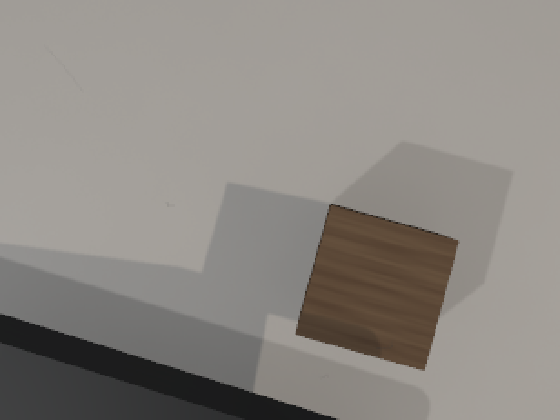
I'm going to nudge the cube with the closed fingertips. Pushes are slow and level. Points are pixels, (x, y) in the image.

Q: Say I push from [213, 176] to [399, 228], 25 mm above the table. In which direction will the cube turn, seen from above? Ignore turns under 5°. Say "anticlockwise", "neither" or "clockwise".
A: clockwise
